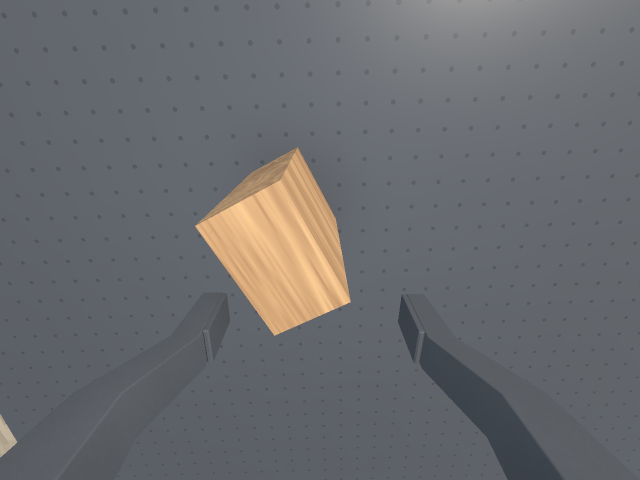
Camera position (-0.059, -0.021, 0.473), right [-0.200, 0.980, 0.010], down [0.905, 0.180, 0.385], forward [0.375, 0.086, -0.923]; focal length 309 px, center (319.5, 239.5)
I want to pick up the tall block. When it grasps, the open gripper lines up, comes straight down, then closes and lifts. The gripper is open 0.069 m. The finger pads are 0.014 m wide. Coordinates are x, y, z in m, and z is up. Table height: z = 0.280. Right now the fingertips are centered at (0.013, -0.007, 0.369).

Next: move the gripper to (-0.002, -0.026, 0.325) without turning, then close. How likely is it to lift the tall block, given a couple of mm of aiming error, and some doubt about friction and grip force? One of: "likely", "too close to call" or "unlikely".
likely

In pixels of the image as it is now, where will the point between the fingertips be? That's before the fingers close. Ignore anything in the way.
(284, 228)

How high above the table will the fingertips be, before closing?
0.045 m

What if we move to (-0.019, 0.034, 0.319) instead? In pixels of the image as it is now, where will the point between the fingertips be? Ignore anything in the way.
(404, 213)
